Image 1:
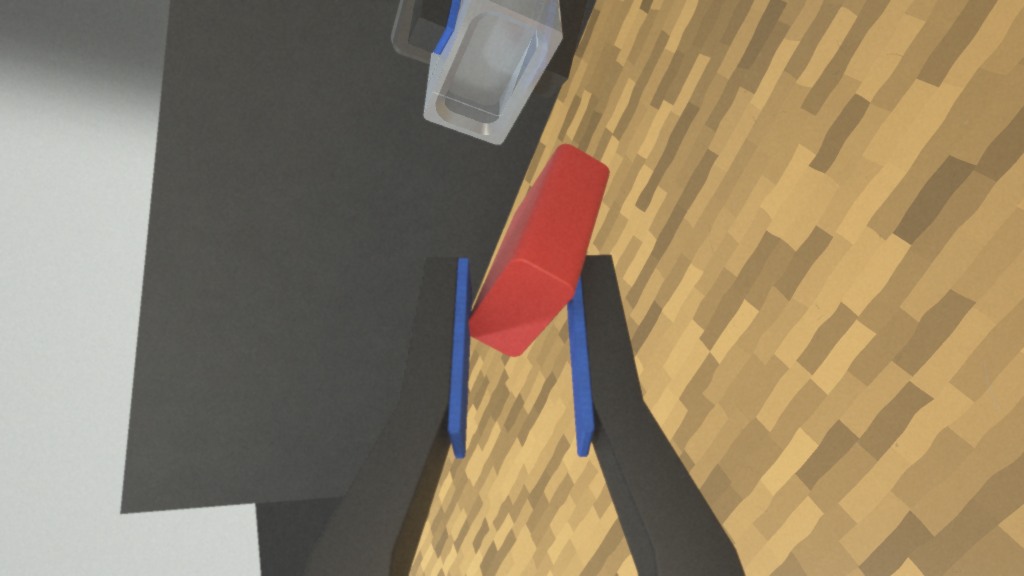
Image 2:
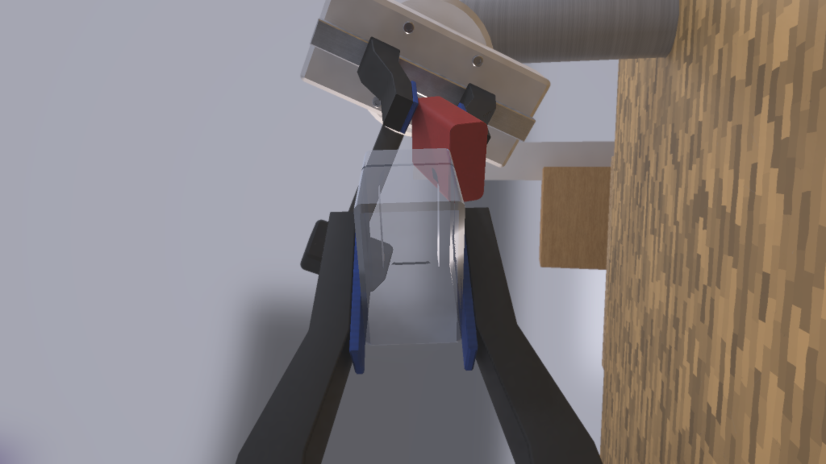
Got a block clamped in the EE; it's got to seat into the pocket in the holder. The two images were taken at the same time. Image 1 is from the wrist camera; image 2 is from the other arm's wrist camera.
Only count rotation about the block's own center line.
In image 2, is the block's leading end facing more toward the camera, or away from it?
Toward
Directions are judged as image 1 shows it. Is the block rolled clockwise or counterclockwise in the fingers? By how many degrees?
Clockwise, 26°
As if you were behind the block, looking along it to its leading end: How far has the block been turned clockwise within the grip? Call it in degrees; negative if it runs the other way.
26
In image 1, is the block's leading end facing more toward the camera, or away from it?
Away
